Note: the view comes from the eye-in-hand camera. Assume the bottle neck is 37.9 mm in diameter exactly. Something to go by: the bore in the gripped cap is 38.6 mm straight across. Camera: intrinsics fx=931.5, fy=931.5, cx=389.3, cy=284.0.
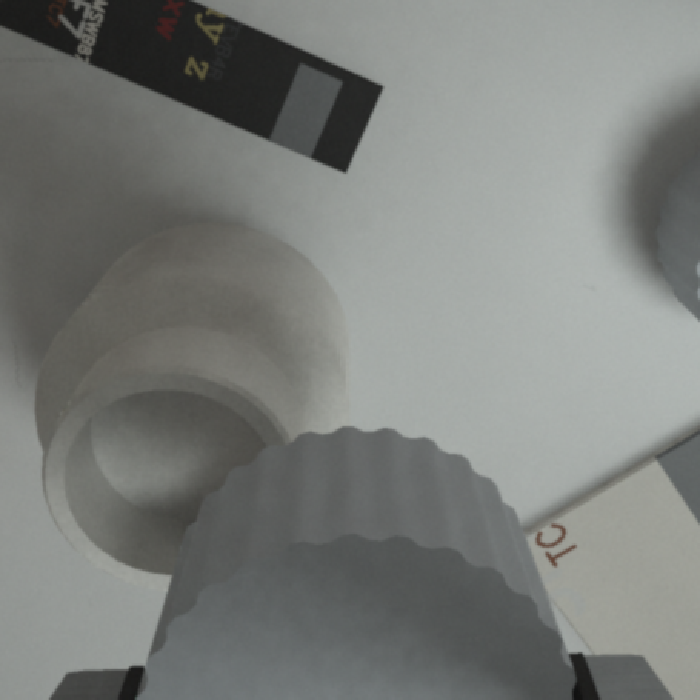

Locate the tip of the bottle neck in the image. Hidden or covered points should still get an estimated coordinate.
[171, 486]
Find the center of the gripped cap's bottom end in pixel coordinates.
[355, 590]
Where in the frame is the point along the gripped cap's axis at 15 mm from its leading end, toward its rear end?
[357, 674]
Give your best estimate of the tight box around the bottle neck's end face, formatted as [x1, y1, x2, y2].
[46, 372, 295, 589]
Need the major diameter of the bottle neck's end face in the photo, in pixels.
251 px
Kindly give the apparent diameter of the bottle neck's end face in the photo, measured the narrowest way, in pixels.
215 px
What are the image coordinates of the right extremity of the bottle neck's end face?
[293, 503]
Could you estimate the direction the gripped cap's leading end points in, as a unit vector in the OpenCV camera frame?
[-0.05, -0.28, 0.96]
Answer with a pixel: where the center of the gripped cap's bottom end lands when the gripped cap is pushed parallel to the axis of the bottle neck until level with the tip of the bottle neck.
[354, 475]
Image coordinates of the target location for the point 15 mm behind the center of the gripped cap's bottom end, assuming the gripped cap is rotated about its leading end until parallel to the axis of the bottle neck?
[356, 680]
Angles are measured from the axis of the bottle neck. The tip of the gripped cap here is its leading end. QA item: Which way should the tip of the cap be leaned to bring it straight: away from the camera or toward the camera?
The tip should be leaned 3° toward the camera.
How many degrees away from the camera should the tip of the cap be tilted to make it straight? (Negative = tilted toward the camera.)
-3°
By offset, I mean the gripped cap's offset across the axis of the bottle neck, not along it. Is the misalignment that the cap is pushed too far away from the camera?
No
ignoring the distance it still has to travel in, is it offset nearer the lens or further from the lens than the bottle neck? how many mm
nearer the lens, 6.2 mm
